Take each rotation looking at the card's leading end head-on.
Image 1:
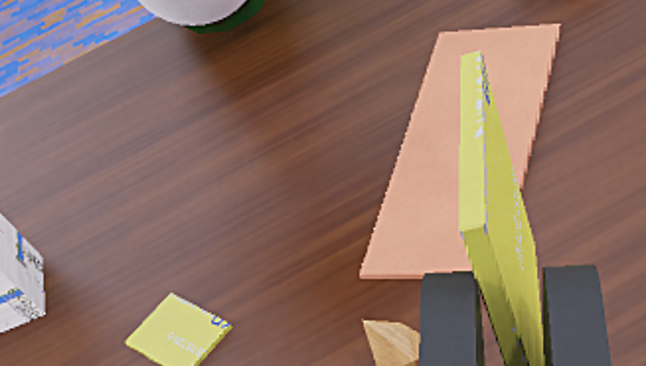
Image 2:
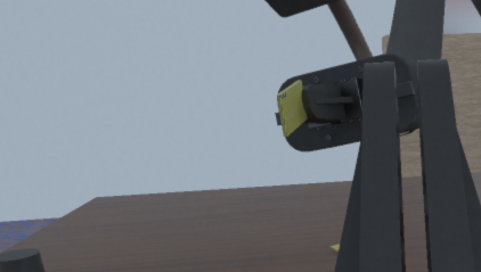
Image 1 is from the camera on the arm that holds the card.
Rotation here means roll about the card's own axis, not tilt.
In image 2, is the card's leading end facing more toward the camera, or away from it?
Toward

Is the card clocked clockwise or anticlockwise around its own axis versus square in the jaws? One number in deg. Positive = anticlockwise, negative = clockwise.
-12

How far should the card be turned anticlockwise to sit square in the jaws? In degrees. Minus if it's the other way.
+12
